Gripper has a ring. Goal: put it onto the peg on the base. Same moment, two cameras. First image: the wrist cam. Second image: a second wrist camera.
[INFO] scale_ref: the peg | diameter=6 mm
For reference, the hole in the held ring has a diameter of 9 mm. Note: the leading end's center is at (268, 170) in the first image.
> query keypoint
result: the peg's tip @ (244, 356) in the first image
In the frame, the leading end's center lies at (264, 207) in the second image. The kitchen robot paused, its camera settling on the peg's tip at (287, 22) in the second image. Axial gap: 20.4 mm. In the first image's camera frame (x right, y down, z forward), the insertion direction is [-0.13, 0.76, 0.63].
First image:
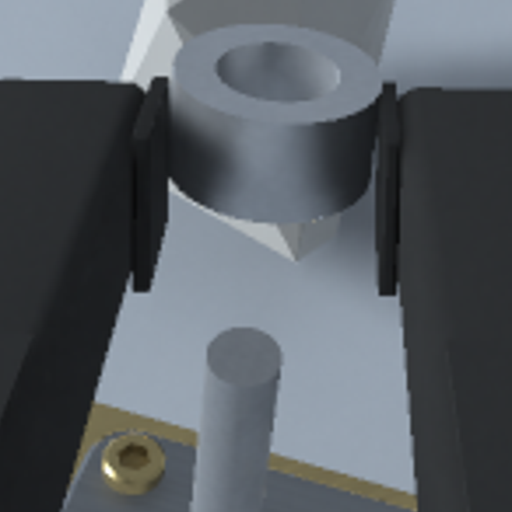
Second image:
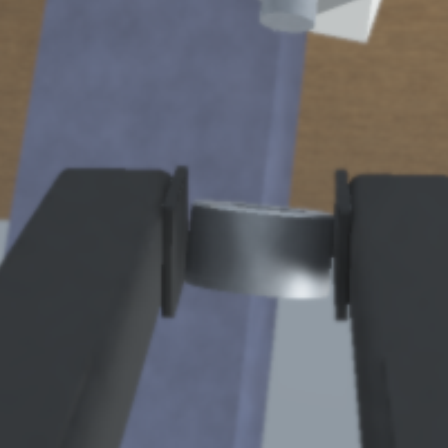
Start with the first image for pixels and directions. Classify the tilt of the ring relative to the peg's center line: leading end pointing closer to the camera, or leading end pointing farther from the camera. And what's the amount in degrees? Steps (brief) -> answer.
Leading end at (268, 170)
10 mm back along its center line: (280, 51)
If it were straight, that would be at (279, 72)
The difference has a component of 24.1 px farther from the camera
At about 9.46 px/mm, that's 24.1 / 9.46 = 2.5 mm
Its rear end leans asin(2.5 / 10) = 14° that way, so its leading end points closer to the camera
=> Closer, 14 degrees
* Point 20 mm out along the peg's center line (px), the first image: (264, 182)
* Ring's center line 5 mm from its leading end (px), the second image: (259, 255)
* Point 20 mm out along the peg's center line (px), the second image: (266, 202)
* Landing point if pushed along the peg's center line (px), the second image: (285, 24)
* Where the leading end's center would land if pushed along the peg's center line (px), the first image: (247, 348)
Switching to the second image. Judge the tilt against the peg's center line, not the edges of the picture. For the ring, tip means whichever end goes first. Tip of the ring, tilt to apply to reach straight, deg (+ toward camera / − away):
-15°
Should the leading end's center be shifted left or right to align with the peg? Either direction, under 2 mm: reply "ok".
ok
